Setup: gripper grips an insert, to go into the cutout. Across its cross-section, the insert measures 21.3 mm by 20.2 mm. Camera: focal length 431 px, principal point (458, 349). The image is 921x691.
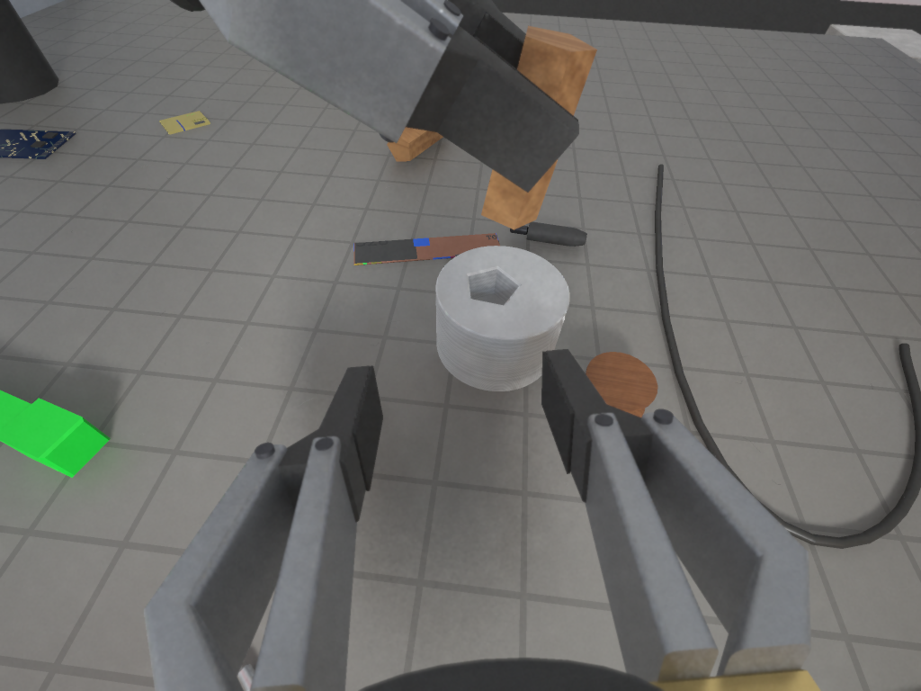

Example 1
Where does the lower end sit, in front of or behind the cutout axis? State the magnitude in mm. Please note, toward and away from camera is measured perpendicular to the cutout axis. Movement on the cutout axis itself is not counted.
0.4 mm behind

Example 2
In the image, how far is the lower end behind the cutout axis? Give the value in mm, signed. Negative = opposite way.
+0.4

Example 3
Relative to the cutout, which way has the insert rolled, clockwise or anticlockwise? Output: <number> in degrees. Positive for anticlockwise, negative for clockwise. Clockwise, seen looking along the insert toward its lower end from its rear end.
-13

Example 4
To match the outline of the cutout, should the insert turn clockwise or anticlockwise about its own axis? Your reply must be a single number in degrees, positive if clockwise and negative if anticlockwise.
-13

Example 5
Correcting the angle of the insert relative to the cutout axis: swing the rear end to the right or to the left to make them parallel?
left

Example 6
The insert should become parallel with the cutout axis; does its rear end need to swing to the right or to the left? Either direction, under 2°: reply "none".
left

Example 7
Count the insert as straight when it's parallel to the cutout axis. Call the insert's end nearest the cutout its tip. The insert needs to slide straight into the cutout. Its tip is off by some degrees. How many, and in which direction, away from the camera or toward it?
4 degrees, toward the camera.
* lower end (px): (507, 212)
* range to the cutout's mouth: 19.0 cm
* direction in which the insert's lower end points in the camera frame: [-0.18, 0.66, 0.73]
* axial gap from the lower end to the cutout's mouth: 36.4 mm
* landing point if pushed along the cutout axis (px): (497, 285)
